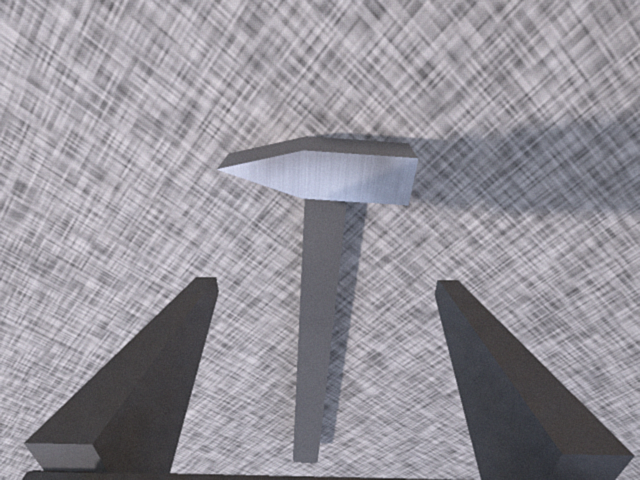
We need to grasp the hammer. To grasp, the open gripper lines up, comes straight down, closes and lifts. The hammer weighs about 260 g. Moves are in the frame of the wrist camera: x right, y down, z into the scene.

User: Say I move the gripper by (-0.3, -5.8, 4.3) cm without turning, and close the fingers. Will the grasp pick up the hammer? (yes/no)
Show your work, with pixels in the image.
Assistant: Open fingertips: (237, 136) and (396, 137)
Their height above the table: 0.7 cm
Way in: a finger hits the hammer at (400, 157).
Answer: no
